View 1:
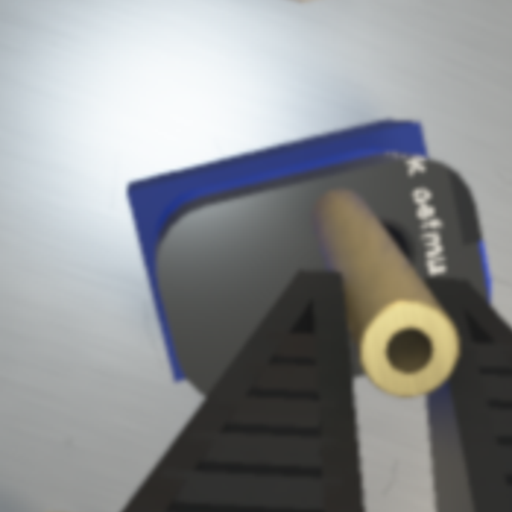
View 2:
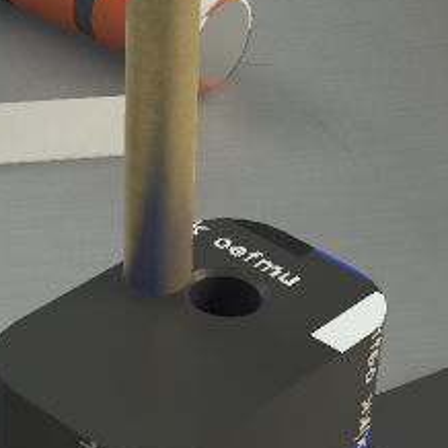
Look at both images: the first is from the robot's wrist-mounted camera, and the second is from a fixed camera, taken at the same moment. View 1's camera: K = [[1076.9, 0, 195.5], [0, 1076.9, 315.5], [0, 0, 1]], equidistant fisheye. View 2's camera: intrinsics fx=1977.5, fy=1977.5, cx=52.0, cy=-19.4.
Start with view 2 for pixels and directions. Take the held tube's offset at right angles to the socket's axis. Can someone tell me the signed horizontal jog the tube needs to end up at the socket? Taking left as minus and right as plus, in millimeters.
+7.5 mm
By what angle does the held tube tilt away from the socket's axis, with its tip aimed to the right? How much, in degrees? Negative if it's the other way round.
2
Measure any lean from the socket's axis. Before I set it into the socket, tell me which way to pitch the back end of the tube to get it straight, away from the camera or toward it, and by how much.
Away from the camera by 6°
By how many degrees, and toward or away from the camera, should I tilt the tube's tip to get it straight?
6 degrees, toward the camera.
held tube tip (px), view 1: [340, 218]
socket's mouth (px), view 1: [381, 254]
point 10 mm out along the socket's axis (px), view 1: [399, 266]
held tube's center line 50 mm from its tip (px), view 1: [393, 318]
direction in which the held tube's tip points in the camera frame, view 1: [0.04, -0.25, 0.97]
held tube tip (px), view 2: [157, 272]
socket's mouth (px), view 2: [225, 291]
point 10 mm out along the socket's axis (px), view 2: [233, 212]
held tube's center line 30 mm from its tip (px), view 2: [162, 40]
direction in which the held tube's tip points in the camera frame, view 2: [0.01, 0.85, 0.53]
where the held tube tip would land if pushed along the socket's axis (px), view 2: [156, 282]
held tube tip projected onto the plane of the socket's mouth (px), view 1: [338, 216]
